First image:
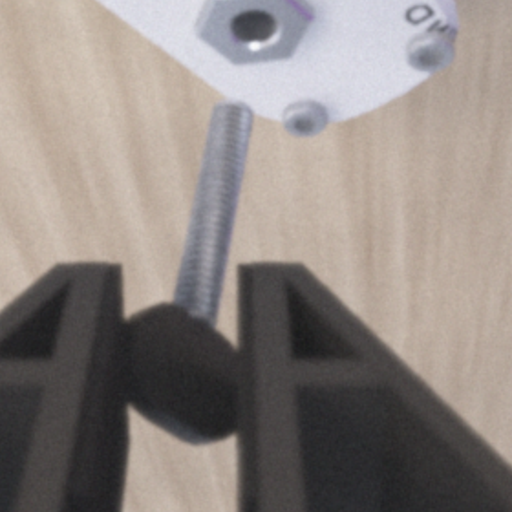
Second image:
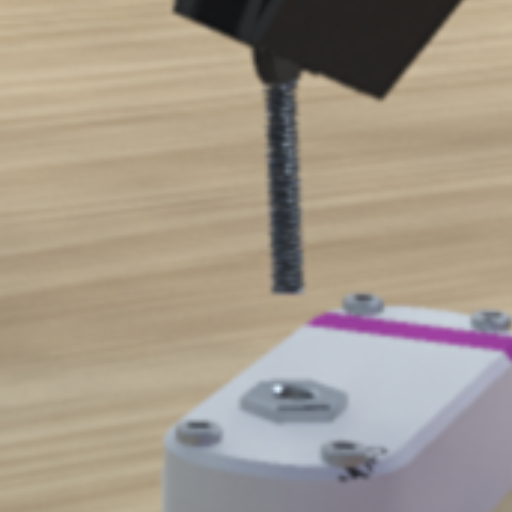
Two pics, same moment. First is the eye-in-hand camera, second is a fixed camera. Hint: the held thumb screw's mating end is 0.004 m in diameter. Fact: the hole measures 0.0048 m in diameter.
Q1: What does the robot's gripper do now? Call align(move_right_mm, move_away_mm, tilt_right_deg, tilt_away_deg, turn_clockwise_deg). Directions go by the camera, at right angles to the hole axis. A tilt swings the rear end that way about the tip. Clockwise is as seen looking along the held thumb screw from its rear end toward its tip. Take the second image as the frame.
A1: align(1.1, -1.8, 4, -7, 0)
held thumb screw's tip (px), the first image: [233, 111]
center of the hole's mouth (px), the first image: [254, 29]
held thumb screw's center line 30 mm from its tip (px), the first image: [174, 416]
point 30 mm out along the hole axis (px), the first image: [260, 295]
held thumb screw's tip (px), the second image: [288, 293]
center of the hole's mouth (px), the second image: [294, 392]
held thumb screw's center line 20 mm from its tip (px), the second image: [281, 104]
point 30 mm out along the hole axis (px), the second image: [304, 118]
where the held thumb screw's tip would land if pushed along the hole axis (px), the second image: [285, 387]
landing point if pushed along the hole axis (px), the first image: [233, 29]
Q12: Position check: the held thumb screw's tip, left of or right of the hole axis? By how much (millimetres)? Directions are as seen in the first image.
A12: left, 2.1 mm
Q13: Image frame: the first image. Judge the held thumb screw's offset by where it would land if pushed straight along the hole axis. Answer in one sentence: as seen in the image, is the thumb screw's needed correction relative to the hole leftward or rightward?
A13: Its needed correction is rightward.
